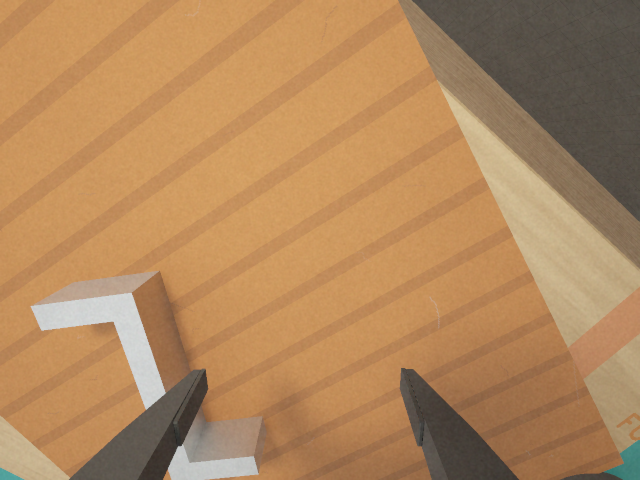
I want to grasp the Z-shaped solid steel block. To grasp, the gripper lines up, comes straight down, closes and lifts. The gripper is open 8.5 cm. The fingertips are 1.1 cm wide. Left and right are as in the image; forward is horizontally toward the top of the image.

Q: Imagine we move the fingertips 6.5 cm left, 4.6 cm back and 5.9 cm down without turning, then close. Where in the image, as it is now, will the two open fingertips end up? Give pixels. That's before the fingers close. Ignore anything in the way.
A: (145, 373) and (274, 373)

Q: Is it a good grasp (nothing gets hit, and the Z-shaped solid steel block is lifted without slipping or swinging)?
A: Yes
